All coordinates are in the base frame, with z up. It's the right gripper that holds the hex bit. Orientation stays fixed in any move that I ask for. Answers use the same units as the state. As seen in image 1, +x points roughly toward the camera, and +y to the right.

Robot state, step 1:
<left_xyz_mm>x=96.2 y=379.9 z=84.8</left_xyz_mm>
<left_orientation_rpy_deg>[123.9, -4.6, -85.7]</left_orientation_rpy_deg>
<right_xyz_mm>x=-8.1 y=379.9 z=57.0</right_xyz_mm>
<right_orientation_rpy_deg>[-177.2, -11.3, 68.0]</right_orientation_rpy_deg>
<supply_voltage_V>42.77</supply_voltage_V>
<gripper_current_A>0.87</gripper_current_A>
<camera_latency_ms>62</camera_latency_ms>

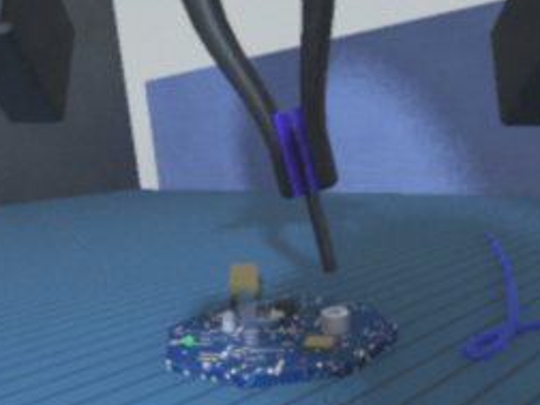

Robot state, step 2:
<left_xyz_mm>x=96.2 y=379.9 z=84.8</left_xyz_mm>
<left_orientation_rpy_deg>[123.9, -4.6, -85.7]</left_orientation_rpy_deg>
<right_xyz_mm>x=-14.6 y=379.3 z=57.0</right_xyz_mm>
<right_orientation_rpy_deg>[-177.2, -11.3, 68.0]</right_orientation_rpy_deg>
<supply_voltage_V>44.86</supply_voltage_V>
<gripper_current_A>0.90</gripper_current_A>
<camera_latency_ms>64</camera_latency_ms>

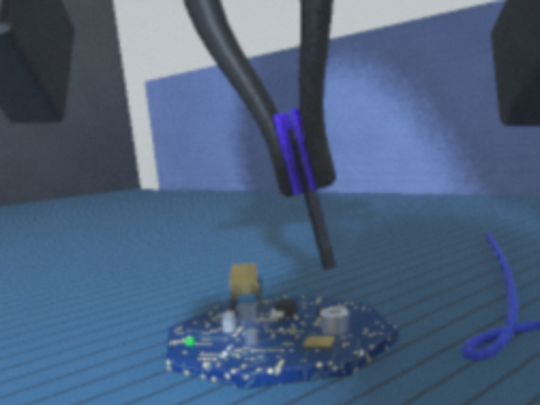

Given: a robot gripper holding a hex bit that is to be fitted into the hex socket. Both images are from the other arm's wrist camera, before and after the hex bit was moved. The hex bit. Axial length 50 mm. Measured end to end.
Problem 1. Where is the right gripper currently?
x=-14.6 y=379.3 z=57.0
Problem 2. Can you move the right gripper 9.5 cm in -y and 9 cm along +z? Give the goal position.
x=-14.6 y=284.3 z=147.0
